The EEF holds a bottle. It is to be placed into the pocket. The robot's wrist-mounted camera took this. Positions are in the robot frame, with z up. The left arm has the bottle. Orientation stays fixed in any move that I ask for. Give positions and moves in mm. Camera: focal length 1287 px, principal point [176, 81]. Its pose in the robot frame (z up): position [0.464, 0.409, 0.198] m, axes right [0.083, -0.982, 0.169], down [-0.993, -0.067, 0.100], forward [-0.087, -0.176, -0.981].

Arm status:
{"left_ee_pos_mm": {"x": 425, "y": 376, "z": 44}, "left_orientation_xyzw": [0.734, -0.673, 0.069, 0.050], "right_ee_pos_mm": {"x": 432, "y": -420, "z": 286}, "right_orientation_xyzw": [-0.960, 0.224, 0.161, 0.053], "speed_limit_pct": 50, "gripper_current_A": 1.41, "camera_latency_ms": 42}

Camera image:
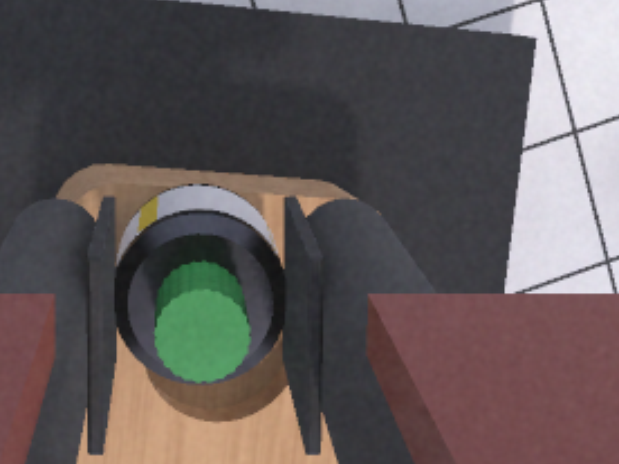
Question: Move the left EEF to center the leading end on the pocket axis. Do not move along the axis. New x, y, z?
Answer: {"x": 413, "y": 371, "z": 44}

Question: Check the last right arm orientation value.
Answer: [-0.960, 0.224, 0.161, 0.053]
